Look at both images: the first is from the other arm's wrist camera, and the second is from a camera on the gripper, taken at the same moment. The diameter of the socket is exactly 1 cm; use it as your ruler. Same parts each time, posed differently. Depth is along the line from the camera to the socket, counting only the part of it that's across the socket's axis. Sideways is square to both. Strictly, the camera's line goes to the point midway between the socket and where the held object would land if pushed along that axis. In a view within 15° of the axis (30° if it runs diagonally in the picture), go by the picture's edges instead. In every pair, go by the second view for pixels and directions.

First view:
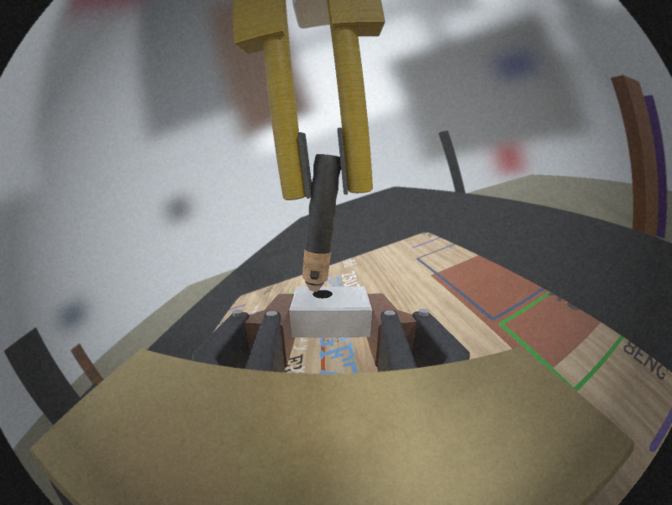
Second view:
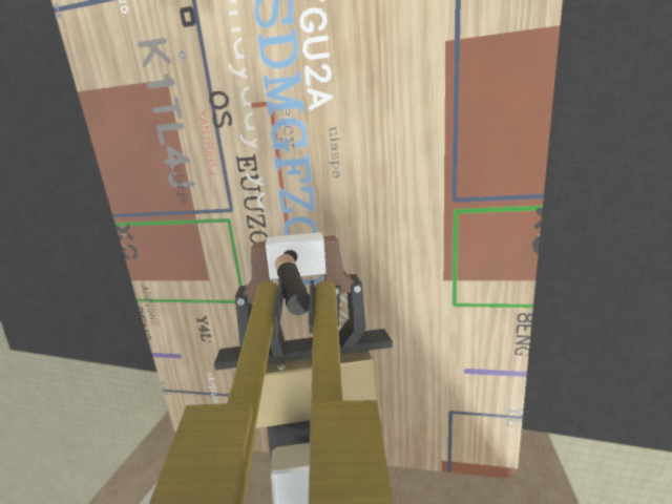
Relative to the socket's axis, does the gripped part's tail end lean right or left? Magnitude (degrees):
6.7° right
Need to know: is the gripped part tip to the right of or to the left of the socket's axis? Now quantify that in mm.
4.2 mm left
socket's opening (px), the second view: [290, 257]

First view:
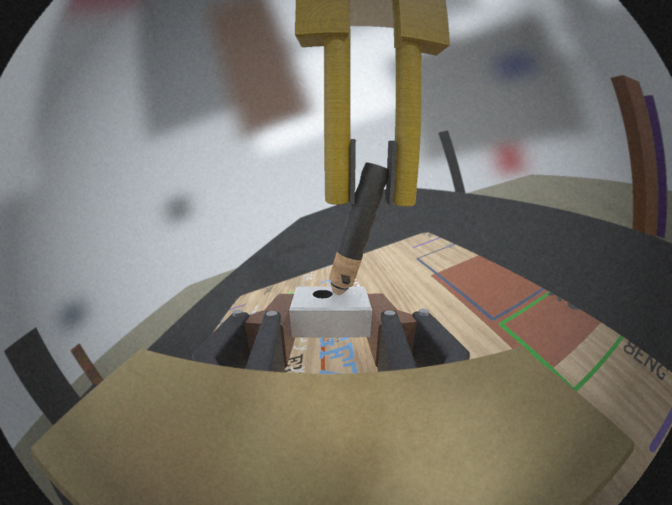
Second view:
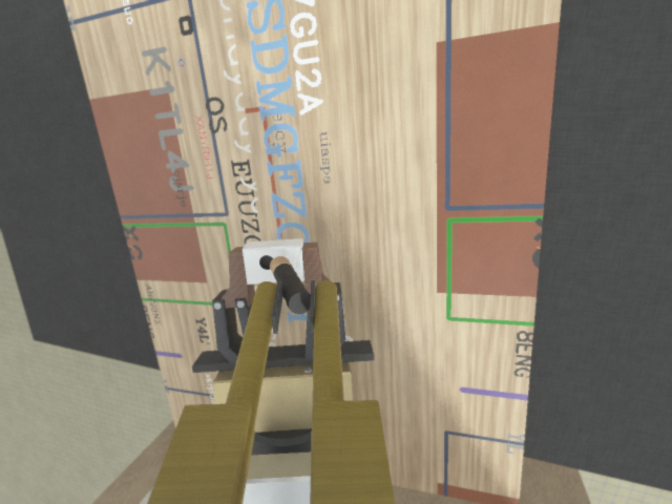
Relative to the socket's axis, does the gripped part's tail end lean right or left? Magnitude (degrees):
14.6° right
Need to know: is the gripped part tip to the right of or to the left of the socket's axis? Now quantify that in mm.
6.7 mm right
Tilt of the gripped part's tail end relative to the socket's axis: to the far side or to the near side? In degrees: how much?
7.0° to the near side
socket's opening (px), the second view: [267, 262]

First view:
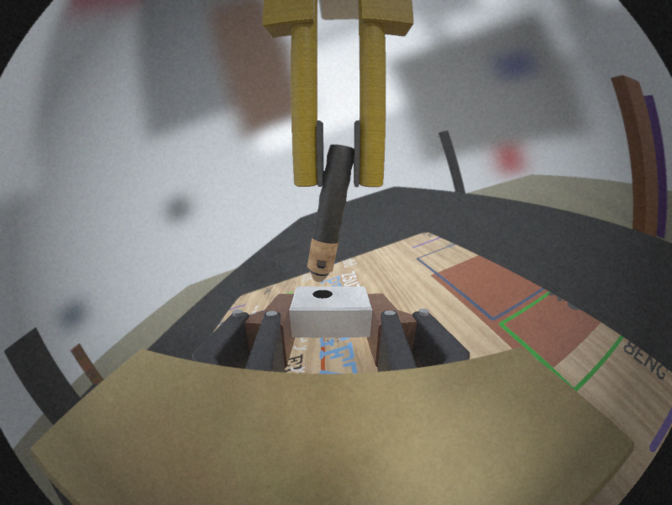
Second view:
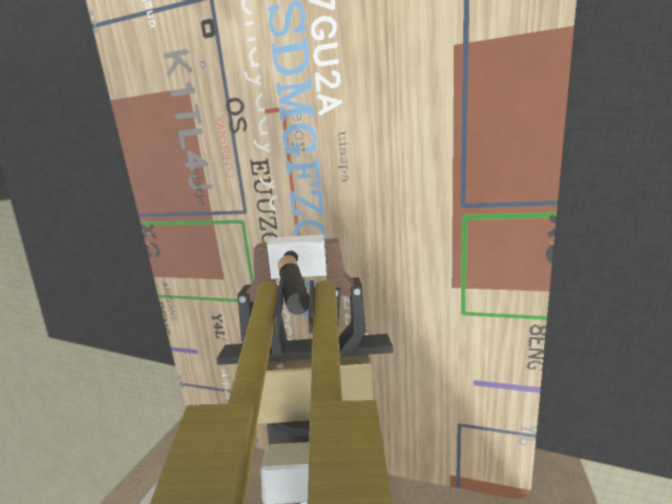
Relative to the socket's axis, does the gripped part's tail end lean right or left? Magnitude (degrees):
9.9° right
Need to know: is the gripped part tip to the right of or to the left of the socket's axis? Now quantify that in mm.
2.0 mm left
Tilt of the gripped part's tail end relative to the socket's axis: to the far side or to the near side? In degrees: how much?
3.3° to the near side
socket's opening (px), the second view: [290, 257]

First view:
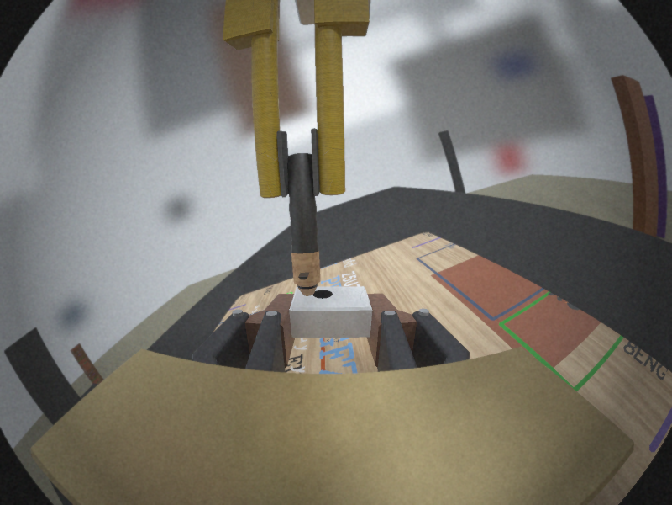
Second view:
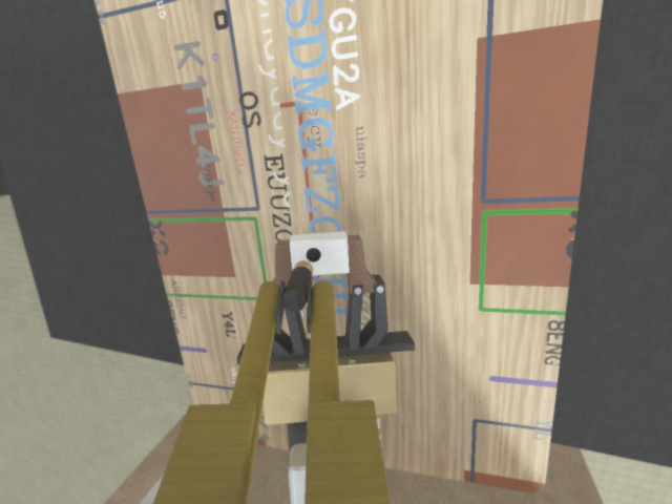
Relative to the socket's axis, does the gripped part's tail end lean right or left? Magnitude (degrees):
3.2° left
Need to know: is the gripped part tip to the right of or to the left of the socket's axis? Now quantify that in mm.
5.7 mm left
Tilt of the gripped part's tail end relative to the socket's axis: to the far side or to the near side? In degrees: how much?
6.2° to the near side
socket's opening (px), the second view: [313, 255]

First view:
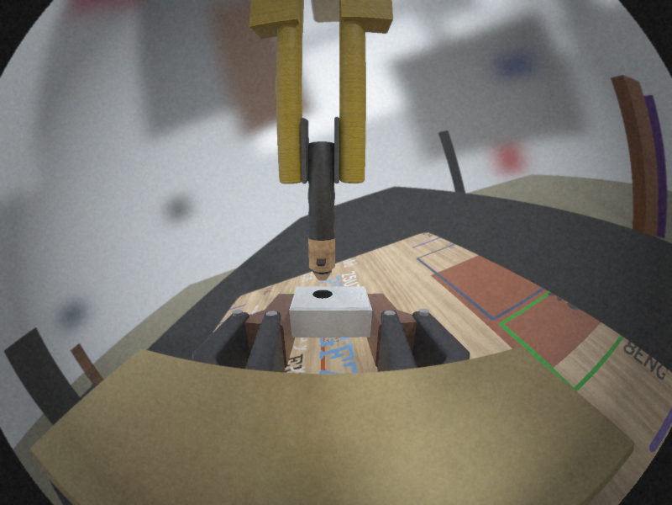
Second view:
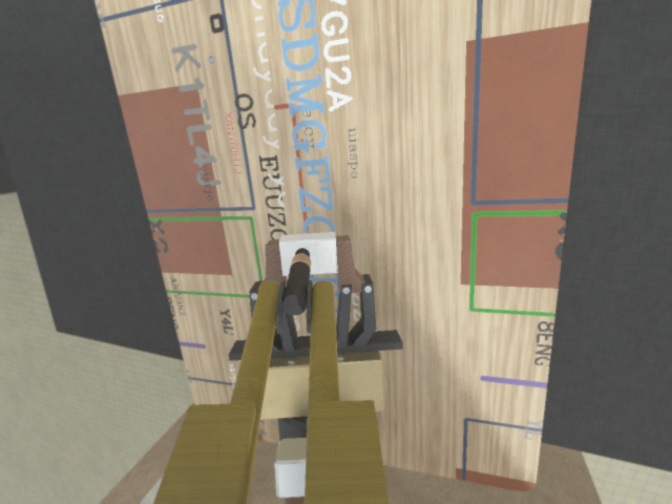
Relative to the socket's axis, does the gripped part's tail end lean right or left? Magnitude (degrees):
0.0°
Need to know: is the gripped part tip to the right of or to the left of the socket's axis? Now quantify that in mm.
0.0 mm
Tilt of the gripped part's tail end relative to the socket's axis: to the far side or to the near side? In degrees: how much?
0.0°
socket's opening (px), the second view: [302, 255]

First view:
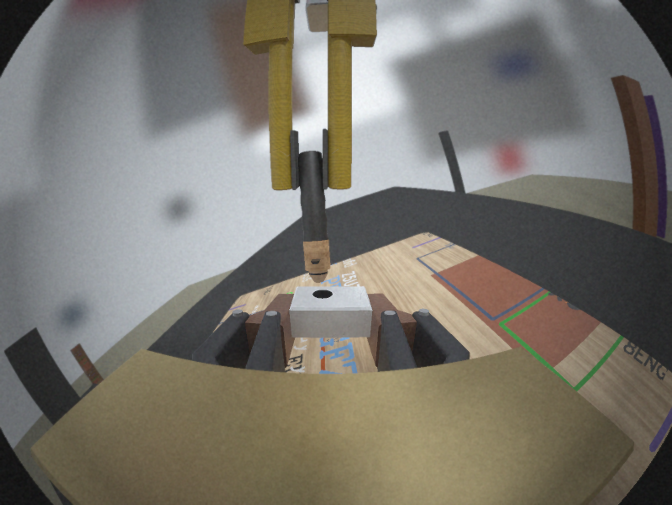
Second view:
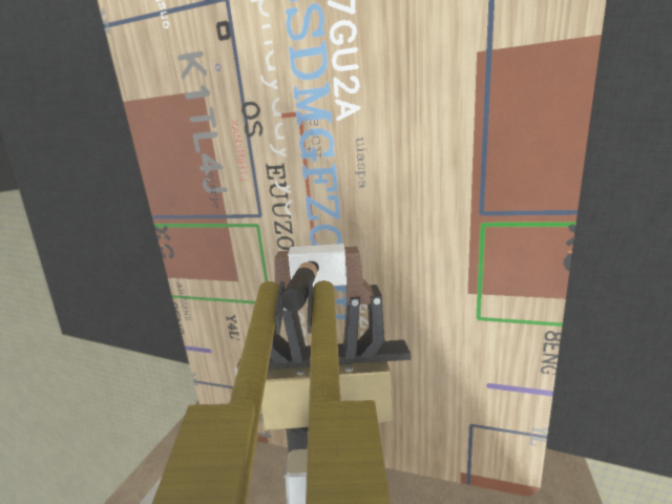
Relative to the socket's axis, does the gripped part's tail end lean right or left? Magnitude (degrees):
5.4° left
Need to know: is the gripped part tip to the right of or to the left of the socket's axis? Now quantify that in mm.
1.9 mm left
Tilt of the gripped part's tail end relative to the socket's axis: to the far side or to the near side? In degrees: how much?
8.8° to the near side
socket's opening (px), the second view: [311, 267]
